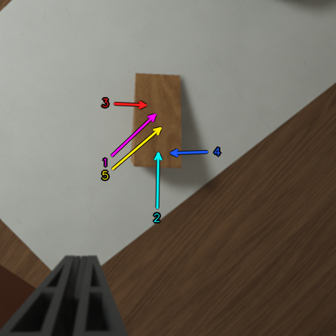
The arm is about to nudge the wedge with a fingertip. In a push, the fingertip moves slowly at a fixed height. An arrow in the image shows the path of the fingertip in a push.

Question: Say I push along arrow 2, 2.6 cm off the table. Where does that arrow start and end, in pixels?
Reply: From (157, 207) to (158, 153)

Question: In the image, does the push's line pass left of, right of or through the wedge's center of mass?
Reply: Through it

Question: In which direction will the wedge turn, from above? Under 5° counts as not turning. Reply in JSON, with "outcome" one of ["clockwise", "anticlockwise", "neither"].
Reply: {"outcome": "neither"}
